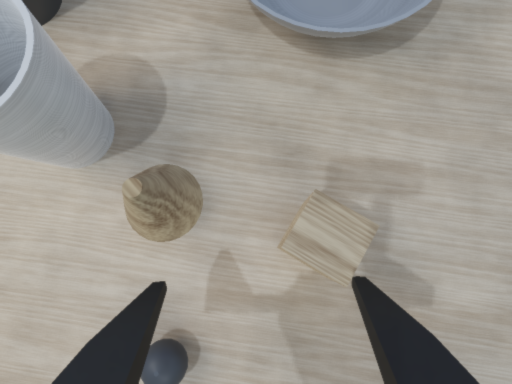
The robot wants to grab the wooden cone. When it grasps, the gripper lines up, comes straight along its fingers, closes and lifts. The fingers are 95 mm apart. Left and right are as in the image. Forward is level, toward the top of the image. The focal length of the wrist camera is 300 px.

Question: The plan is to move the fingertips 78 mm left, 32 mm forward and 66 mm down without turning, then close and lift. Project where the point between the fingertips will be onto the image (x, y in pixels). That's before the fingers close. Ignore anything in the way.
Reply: [156, 227]

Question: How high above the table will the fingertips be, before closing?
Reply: 9 mm

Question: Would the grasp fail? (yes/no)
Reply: yes
